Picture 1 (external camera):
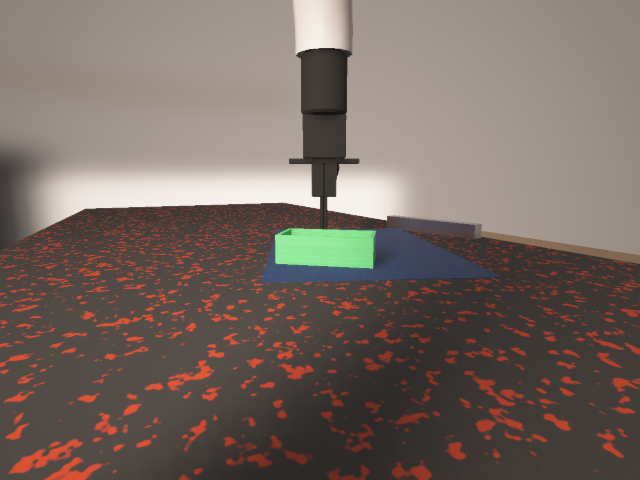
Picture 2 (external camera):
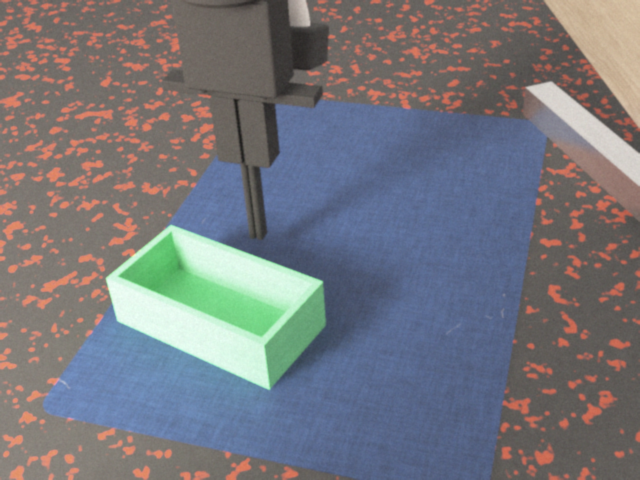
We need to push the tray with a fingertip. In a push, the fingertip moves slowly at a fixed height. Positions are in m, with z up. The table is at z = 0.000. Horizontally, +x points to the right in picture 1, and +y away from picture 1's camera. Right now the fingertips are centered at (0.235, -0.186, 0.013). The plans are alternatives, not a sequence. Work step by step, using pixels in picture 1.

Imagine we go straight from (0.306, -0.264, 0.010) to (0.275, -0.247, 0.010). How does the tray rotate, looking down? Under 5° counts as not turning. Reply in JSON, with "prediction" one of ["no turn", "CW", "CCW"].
Center of mass: (327, 249)
Path: (390, 254) to (360, 251)
Looking along the push, its line passes 0.021 m right of the center of mass.
Pushing on the right turns it counterclockwise.
Answer: {"prediction": "CCW"}

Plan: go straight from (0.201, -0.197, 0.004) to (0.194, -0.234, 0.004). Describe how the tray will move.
Center of mass: (327, 249)
Path: (297, 247) to (289, 253)
Looking along the push, its line passes 0.047 m right of the center of mass.
Pushing on the right turns it counterclockwise.
Answer: It slides, and turns counterclockwise by about 20° (seen from above).

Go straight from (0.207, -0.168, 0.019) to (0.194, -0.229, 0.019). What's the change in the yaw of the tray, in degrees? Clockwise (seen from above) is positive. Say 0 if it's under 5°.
Center of mass: (327, 249)
Path: (302, 233) to (289, 240)
Looking along the push, its line passes 0.047 m right of the center of mass.
Pushing on the right turns it counterclockwise.
Answer: -14

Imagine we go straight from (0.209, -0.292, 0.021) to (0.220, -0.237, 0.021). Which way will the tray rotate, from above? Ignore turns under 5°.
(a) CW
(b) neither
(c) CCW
Center of mass: (327, 249)
Path: (299, 249) to (311, 239)
Looking along the push, its line passes 0.020 m left of the center of mass.
Pushing on the left turns it clockwise.
Answer: a

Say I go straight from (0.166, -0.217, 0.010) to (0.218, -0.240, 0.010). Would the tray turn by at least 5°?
Center of mass: (327, 249)
Path: (267, 246) to (309, 249)
The line of the push goes through the center of mass.
That leaves almost no lever to turn it.
Answer: No

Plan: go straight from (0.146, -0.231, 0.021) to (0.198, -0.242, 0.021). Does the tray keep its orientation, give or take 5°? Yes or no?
Center of mass: (327, 249)
Path: (248, 239) to (292, 241)
The line of the push goes through the center of mass.
That leaves almost no lever to turn it.
Answer: Yes

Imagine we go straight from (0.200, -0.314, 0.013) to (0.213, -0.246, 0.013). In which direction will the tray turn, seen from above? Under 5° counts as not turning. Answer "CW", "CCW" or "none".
Center of mass: (327, 249)
Path: (288, 261) to (304, 248)
Looking along the push, its line passes 0.026 m left of the center of mass.
Pushing on the left turns it clockwise.
Answer: CW

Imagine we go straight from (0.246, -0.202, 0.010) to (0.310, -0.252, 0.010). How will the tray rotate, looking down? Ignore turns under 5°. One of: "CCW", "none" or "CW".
Center of mass: (327, 249)
Path: (332, 244) to (391, 252)
Looking along the push, its line passes 0.042 m left of the center of mass.
Pushing on the left turns it clockwise.
Answer: CW
